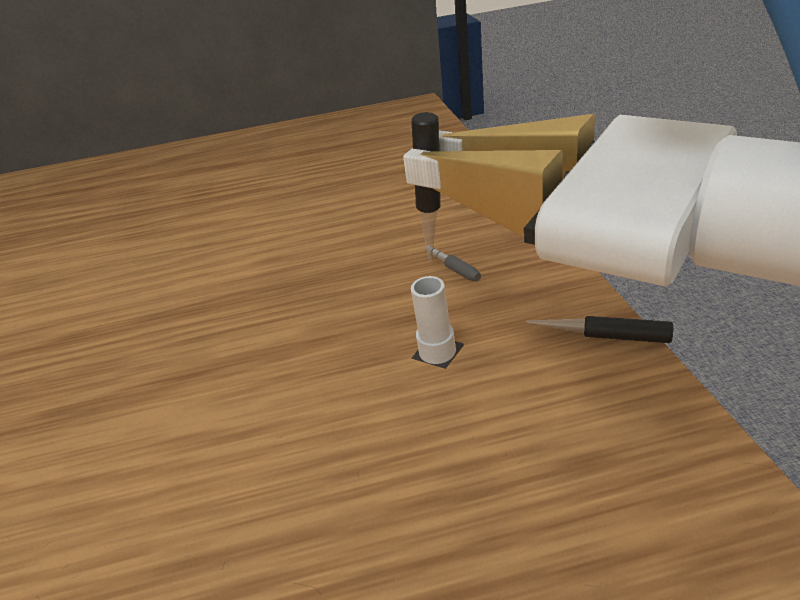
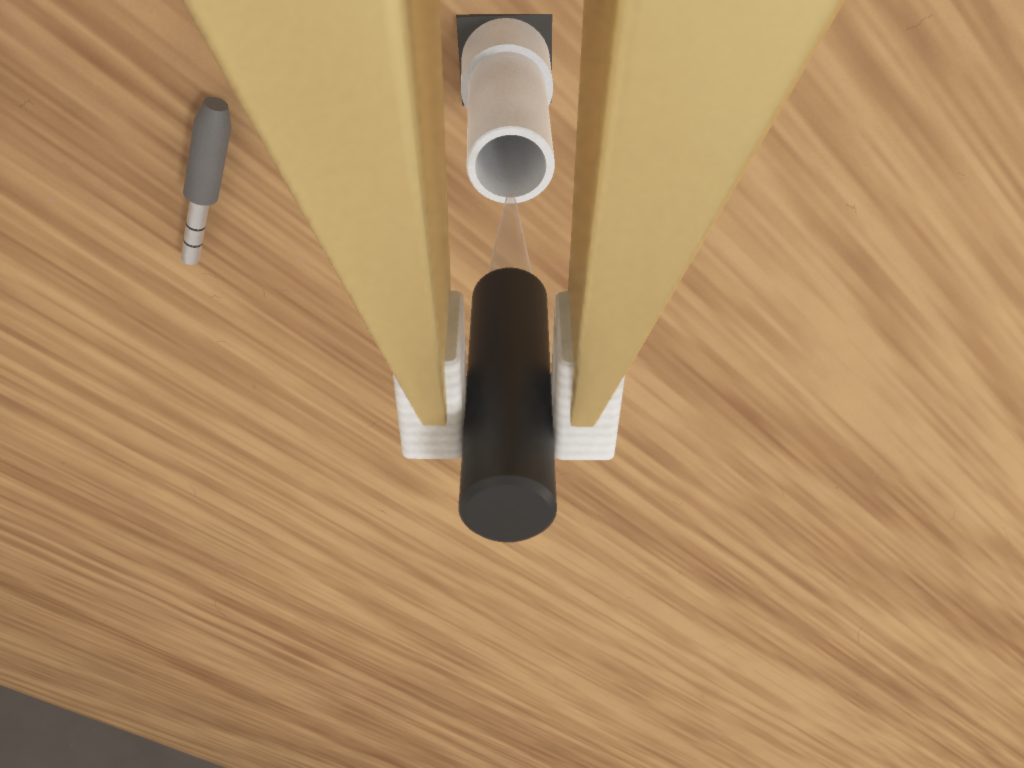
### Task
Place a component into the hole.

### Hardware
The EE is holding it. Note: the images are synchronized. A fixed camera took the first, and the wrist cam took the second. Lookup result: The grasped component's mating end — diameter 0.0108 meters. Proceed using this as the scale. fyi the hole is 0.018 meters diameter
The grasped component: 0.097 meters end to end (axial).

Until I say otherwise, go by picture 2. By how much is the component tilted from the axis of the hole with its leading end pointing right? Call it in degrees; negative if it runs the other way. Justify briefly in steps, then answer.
Leading end at (510, 197)
50 mm back along its center line: (509, 326)
If it were straight, that would be at (517, 343)
The difference has a component of 7.0 px left
At about 5.24 px/mm, that's 7.0 / 5.24 = 1.3 mm
Its tail end leans asin(1.3 / 50) = 1° that way, so its leading end points right
Answer: 1
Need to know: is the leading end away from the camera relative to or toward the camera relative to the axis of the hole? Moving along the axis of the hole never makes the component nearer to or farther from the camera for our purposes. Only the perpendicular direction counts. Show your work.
Picture 2: leading end at (510, 197), hole at (510, 167)
Picture 1: leading end at (430, 261), hole at (427, 286)
Let g be the gap along the axis, d the offset away from picture 2's camera, and s the offset to the right in picture 2
s ≈ -0.4 mm
In picture 2 it looks 6.9 mm out along the axis: 0.52 g + 0.85 d = 6.9
In picture 1 it looks 15.2 mm out along the axis: 0.79 g + 0.33 d - 0.51 s = 15.2
Solving: g = 20.9 mm, d = -4.7 mm
Answer: toward
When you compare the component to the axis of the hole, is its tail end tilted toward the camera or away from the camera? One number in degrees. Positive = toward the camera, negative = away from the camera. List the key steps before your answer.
If it were straight, the component would be seen about 33° from end-on
It's seen about 29° from end-on
Its tail end leans 33 - 29 = 4° toward the camera, so its leading end points away from the camera
Answer: 4
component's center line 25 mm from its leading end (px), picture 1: (429, 228)
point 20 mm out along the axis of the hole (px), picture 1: (423, 261)
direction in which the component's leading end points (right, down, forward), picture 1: [0.06, 0.77, 0.64]
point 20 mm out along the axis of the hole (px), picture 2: (512, 212)
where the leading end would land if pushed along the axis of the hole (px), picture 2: (508, 150)
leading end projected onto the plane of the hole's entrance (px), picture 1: (434, 287)
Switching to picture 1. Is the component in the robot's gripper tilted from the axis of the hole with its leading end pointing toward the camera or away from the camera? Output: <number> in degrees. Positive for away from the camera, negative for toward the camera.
1
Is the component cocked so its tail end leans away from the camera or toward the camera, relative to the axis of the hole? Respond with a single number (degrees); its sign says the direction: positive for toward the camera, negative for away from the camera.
1
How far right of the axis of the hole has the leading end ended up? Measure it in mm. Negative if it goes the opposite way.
4.2
